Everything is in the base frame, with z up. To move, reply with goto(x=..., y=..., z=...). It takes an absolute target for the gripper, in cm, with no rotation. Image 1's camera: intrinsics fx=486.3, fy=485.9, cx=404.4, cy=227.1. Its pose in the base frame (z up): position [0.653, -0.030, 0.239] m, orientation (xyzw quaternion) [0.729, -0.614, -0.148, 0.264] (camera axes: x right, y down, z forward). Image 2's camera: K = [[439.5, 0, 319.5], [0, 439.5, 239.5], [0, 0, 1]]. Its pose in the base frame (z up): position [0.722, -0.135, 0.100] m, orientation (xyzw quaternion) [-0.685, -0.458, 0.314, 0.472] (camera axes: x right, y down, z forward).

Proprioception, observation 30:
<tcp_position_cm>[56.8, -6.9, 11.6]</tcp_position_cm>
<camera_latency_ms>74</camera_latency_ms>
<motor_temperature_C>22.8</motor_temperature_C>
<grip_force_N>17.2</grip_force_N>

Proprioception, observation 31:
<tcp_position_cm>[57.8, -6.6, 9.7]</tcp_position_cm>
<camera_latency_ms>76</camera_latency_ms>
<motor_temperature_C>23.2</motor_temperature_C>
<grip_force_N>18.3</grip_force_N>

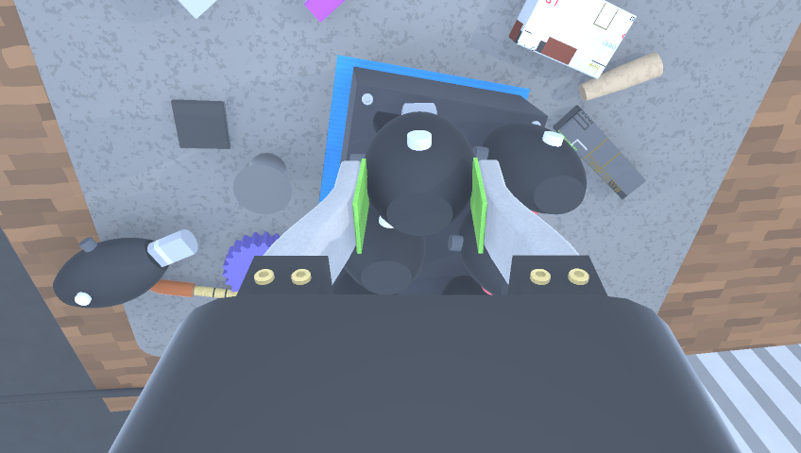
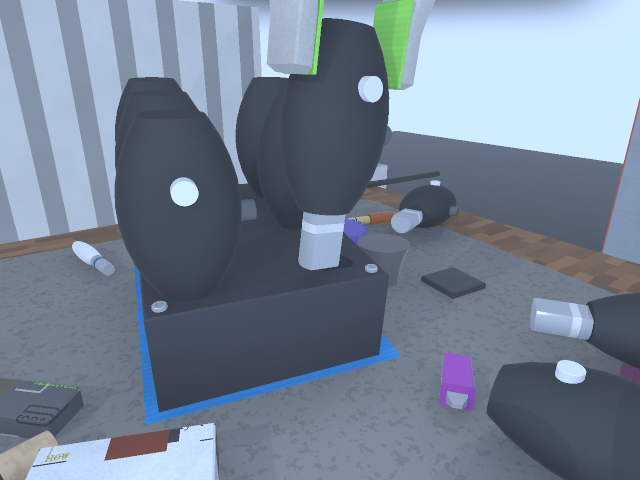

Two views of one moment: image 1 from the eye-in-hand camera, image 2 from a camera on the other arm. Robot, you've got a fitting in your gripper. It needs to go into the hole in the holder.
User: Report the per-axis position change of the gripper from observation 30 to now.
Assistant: [1.0, 0.3, -1.9]

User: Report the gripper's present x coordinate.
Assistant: 57.8
